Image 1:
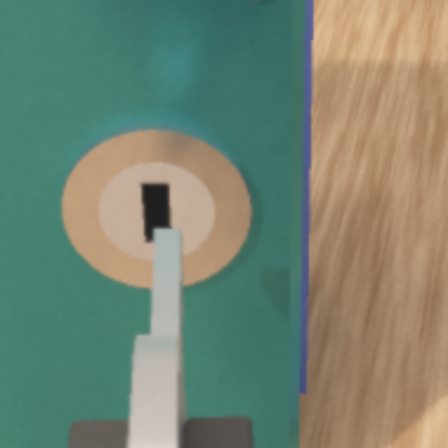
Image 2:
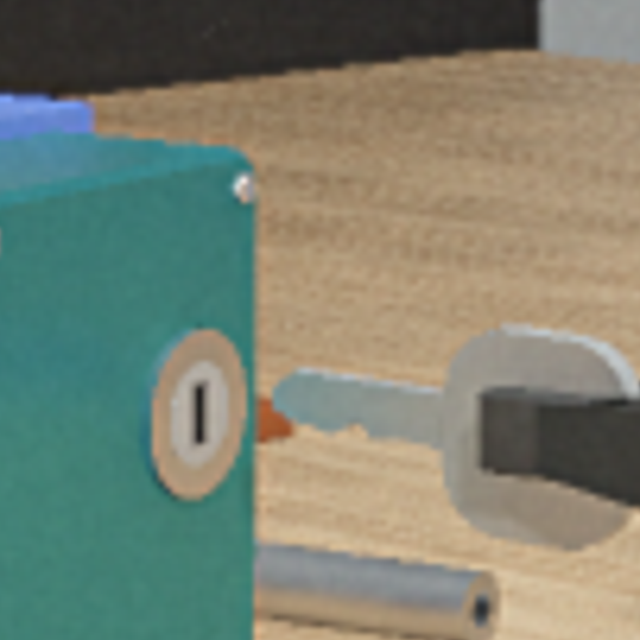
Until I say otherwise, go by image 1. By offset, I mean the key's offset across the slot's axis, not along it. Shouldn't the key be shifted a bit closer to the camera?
No
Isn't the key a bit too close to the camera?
Yes
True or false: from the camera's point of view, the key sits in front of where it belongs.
True
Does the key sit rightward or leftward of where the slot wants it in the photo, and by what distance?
Rightward, 2 mm
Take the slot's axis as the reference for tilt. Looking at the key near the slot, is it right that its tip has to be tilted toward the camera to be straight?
No
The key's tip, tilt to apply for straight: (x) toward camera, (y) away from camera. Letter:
y
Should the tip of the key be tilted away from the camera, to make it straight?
Yes
